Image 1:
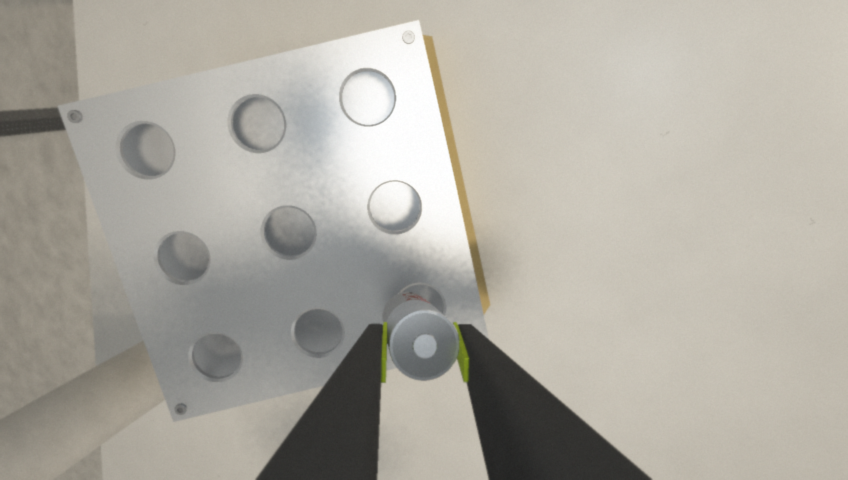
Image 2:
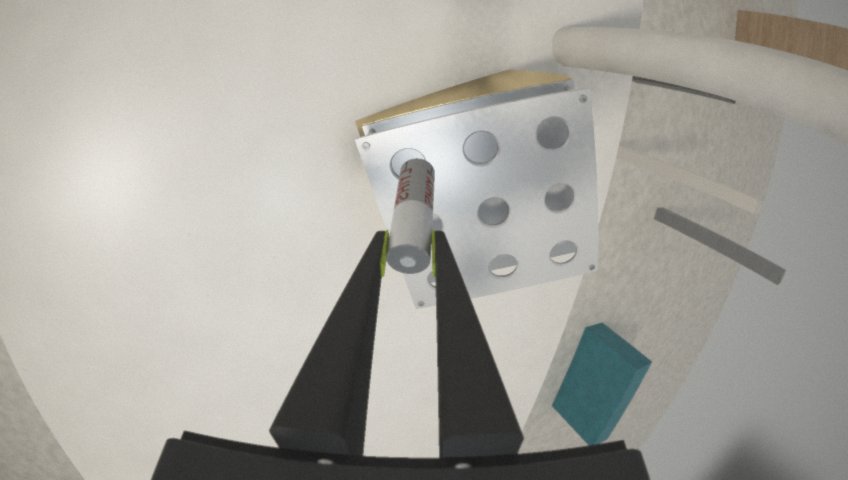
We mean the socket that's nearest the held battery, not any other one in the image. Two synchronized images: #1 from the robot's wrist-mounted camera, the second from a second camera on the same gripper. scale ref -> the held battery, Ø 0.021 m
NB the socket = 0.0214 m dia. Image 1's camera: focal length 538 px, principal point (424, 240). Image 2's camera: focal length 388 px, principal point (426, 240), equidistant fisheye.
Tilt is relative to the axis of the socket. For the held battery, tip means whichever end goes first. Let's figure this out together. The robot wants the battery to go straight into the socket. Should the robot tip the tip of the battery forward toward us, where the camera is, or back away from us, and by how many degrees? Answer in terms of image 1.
Forward toward us, 12.3 degrees.
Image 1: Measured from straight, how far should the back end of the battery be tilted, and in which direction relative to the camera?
12.3°, away from the camera
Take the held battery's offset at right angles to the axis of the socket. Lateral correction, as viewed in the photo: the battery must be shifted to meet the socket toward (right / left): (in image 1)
Right
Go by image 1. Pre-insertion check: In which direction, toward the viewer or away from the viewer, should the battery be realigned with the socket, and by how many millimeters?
Away from the viewer, 0.8 mm
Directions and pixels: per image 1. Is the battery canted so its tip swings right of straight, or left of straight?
Left
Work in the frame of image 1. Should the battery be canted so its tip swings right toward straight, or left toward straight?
Right
